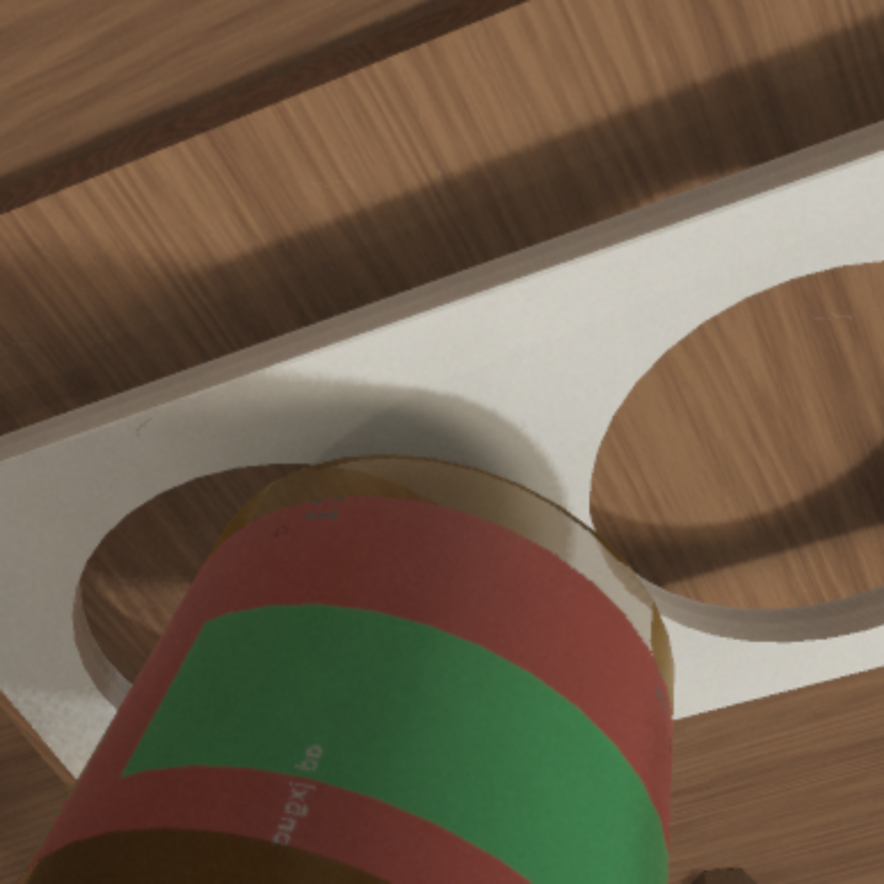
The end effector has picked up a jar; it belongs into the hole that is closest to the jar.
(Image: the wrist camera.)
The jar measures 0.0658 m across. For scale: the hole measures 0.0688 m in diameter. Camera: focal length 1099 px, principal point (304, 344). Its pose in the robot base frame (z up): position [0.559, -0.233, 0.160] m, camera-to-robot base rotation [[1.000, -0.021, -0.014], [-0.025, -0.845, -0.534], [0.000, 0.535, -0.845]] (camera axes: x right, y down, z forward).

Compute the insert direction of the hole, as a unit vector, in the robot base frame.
[0.00, 0.00, -1.00]
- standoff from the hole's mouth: 13.7 mm
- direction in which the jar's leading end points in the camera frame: [0.30, -0.48, 0.82]
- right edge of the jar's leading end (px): (658, 681)
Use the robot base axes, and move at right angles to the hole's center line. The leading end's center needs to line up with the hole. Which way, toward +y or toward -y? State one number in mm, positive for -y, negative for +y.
+13.1
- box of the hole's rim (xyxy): [74, 463, 507, 772]
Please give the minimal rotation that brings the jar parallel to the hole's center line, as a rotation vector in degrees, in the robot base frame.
[2, 18, 0]
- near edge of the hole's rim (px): (274, 463)
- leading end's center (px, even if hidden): (429, 640)
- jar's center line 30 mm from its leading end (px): (376, 818)
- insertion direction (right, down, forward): [0.00, -0.53, 0.85]
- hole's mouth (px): (290, 634)
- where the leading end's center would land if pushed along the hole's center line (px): (420, 571)
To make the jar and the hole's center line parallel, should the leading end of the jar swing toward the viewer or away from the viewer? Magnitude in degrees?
toward, 3 degrees
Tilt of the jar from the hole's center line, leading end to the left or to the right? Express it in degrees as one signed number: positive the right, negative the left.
+18
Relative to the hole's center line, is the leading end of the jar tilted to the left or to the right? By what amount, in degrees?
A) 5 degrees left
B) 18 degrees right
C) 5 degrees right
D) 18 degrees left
B
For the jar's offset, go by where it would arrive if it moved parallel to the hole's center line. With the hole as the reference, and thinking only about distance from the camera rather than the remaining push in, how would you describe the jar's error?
Closer to the camera than the target
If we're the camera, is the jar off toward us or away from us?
toward us
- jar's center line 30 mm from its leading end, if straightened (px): (454, 834)
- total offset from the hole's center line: 24.0 mm
